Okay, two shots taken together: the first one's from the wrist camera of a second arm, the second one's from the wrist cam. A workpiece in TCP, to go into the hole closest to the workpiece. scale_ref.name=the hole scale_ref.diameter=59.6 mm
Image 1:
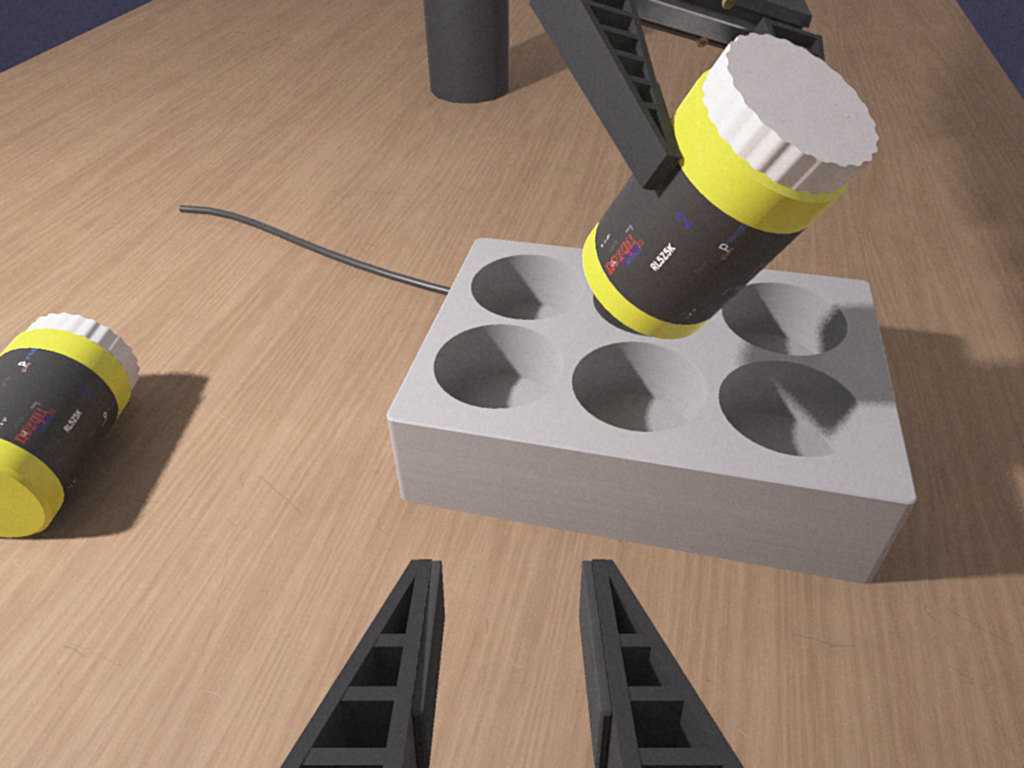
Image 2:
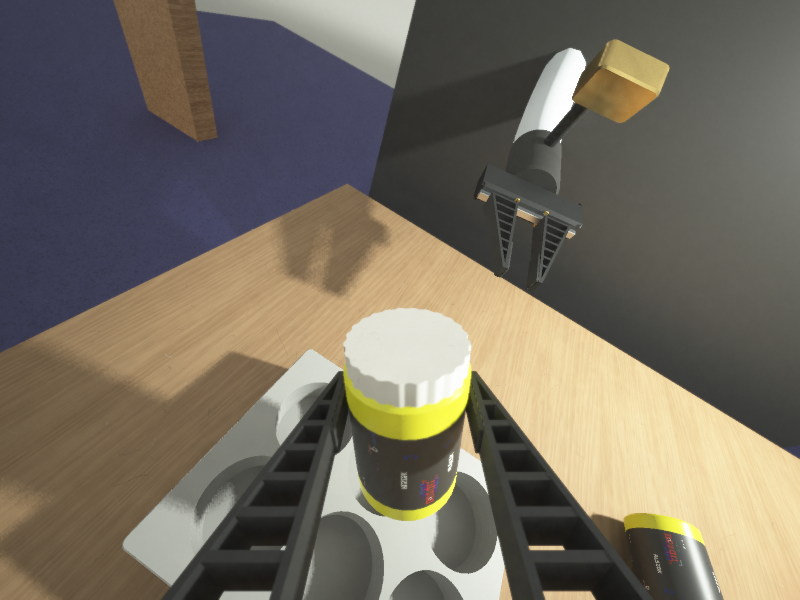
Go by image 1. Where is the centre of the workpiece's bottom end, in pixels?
x=645, y=280
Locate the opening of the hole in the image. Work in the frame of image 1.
x=638, y=383
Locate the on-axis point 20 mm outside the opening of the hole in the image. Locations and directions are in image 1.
x=643, y=348
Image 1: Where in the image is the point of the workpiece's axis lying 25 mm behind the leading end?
x=678, y=242
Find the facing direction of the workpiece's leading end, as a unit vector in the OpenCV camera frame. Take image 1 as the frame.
[-0.36, 0.47, 0.80]
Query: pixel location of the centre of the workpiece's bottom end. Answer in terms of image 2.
x=407, y=467
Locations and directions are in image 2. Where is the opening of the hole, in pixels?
x=387, y=467
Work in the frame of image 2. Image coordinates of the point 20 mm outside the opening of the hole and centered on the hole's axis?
x=395, y=461
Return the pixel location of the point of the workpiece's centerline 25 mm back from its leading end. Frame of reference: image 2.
x=407, y=440
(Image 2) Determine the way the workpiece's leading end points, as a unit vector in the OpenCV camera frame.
[0.00, 0.88, 0.48]
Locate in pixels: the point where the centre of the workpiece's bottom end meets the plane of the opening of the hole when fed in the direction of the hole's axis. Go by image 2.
x=386, y=480
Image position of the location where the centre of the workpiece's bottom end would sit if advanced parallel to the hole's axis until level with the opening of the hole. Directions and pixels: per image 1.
x=633, y=371
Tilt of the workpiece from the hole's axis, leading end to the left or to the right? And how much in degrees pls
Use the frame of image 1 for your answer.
25° left
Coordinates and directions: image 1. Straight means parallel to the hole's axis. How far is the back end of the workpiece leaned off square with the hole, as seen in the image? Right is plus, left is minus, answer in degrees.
25°
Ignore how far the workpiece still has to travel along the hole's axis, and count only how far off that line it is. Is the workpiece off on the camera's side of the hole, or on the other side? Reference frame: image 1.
the other side
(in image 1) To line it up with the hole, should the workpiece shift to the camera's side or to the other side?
the camera's side
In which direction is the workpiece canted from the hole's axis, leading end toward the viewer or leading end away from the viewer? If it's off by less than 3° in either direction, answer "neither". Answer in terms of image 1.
Away
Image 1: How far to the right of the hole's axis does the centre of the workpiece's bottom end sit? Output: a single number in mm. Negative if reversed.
-3
